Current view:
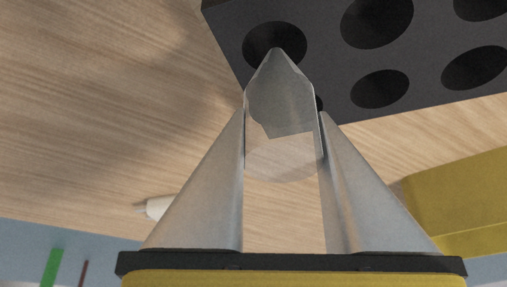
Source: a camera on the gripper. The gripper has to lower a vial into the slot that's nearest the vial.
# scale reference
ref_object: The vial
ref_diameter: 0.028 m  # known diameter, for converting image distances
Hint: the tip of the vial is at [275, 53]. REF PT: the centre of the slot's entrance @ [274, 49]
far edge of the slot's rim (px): [276, 73]
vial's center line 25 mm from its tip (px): [278, 96]
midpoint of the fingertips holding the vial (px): [279, 118]
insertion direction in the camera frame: [-0.01, -0.83, 0.56]
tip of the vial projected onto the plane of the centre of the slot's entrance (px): [275, 49]
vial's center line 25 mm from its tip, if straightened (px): [278, 96]
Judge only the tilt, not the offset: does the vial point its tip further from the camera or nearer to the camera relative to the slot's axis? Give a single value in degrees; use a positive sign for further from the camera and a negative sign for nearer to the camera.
0.0
